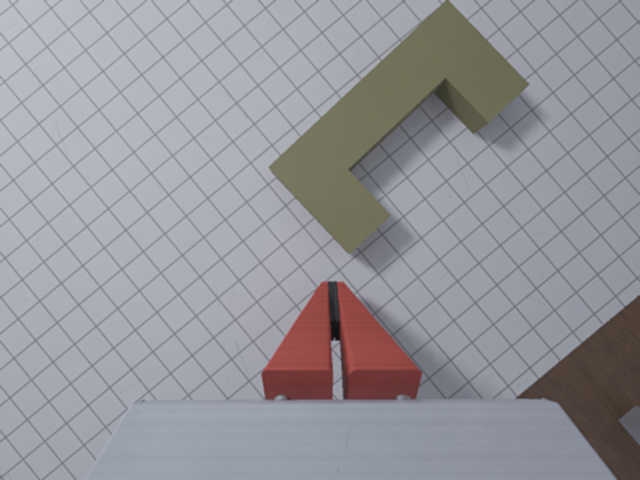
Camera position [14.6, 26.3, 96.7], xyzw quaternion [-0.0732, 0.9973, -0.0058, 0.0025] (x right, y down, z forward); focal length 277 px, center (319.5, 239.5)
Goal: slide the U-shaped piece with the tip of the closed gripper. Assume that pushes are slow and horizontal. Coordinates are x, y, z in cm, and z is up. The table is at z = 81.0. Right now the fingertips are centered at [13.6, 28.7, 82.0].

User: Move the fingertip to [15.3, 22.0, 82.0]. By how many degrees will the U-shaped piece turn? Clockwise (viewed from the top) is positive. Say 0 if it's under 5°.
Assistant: 15
